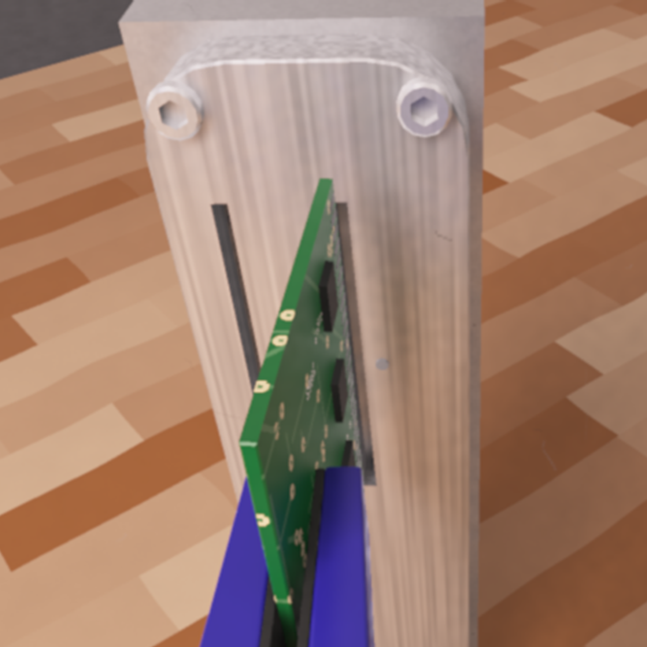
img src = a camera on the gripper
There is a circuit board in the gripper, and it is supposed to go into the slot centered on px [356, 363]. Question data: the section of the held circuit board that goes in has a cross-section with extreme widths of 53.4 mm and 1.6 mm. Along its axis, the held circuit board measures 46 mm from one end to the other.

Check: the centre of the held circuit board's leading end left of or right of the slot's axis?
left

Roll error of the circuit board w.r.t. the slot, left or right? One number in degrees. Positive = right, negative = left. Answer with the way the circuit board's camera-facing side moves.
1

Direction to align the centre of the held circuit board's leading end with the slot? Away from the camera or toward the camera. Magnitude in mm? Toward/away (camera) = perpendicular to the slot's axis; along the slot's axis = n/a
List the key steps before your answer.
Leading end at (345, 357), slot at (356, 363)
Gap along the axis ≈ 10.3 mm
Pushed straight in, it lands at (351, 314)
Its miss has a component of 48.4 px toward the camera
Scale that way ≈ 5.34 px/mm
Offset = 48.4 / 5.34 = 9.1 mm
=> away, 9.1 mm

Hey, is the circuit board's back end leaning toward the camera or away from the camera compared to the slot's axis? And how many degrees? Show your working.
If it were straight, the circuit board would be seen about 39° from end-on
It's seen about 39° from end-on
Its back end leans 39 - 39 = 0°
=> 0°

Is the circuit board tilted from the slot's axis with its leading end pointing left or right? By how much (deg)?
right, 2°
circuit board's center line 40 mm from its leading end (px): (297, 586)
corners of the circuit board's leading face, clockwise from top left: (320, 183), (333, 183), (364, 487), (354, 487)
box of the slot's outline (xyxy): [330, 202, 376, 486]
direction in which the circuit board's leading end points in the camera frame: [0.06, -0.72, 0.69]
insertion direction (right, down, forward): [0.02, -0.72, 0.70]
